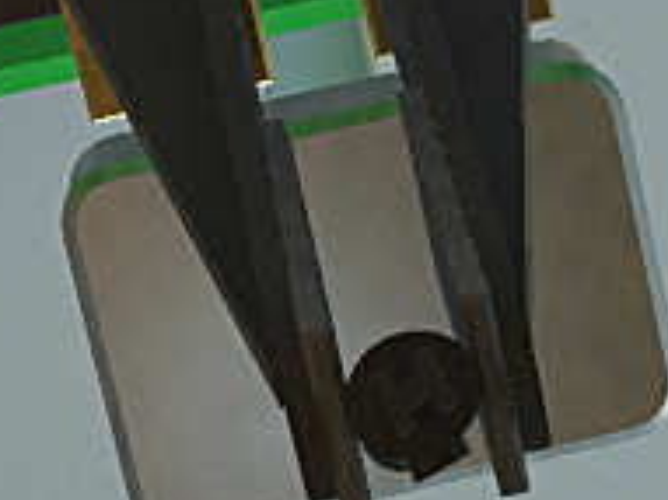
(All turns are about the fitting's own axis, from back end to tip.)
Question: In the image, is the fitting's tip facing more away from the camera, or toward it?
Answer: toward
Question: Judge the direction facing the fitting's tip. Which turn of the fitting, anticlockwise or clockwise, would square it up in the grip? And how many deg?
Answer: clockwise, 16°
